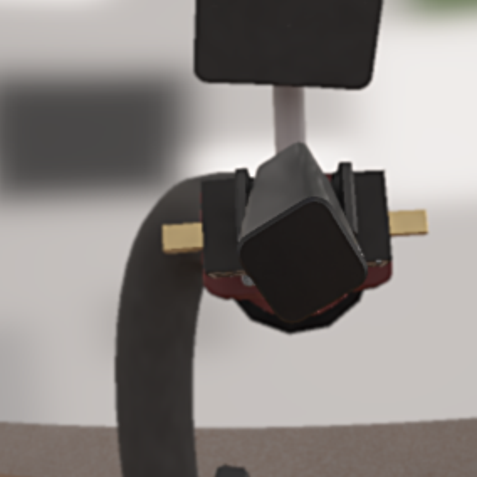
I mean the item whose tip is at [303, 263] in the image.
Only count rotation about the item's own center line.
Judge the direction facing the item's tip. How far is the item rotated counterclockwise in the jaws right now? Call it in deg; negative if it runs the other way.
28
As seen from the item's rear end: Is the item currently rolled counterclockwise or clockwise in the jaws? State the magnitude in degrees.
clockwise, 28°
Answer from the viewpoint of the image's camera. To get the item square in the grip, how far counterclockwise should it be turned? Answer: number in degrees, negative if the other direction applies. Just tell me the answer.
-28
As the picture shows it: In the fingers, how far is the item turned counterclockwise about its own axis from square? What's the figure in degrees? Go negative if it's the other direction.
28
